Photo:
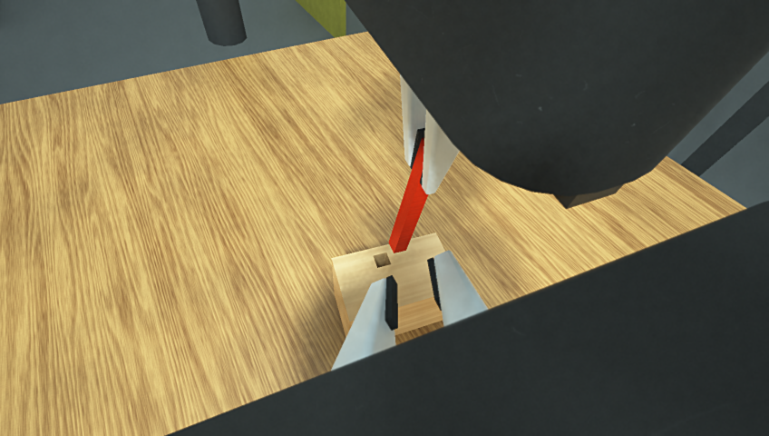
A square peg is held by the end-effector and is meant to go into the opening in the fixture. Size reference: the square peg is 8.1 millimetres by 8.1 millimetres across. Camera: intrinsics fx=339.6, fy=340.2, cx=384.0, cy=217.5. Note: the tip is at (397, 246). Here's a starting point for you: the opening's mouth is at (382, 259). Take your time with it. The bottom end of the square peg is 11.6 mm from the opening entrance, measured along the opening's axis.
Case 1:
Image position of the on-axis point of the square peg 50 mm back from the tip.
(418, 186)

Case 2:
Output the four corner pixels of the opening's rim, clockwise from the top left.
(372, 255), (386, 252), (391, 264), (377, 267)

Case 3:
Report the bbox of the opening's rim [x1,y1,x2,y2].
[372, 252, 391, 267]

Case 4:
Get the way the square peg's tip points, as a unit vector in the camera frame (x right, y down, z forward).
[-0.18, 0.64, 0.75]

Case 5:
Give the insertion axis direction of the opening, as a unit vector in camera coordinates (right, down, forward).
[-0.08, 0.61, 0.79]

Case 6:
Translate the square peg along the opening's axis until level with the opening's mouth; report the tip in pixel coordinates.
(395, 257)

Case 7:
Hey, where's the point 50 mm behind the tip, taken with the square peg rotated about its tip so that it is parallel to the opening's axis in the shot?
(409, 189)

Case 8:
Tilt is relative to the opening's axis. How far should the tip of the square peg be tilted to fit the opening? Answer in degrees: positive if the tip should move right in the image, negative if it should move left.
+5.0°

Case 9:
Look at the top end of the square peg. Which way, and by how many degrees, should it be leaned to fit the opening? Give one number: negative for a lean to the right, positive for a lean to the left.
+5.0°

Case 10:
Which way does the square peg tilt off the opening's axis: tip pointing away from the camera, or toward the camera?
toward

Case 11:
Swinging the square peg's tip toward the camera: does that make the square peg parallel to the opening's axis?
no

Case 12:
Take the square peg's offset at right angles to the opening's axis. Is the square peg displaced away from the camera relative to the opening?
Yes

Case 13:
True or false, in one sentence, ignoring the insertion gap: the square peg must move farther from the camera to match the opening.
False, it must not move farther from the camera.

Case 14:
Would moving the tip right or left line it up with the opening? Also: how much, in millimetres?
left, 7.5 mm

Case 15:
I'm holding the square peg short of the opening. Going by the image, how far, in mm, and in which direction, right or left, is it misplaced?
7.5 mm, right
